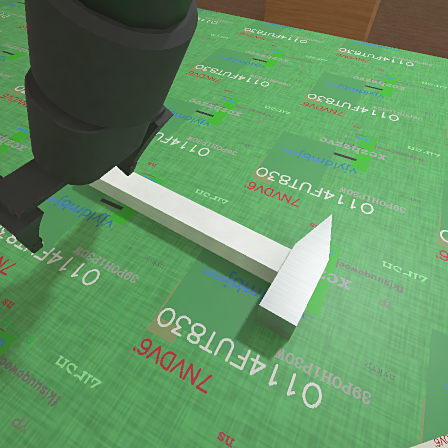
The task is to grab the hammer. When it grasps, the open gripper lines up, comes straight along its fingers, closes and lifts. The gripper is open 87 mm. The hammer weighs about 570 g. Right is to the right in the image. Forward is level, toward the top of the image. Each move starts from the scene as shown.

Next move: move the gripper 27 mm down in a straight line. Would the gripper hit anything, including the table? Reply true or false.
true

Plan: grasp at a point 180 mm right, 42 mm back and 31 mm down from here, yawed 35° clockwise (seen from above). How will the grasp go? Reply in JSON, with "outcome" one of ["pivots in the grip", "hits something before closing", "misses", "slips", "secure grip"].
{"outcome": "hits something before closing"}

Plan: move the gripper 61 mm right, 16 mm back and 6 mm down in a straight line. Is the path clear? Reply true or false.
true

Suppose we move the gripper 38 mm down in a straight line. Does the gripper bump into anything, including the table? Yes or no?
Yes
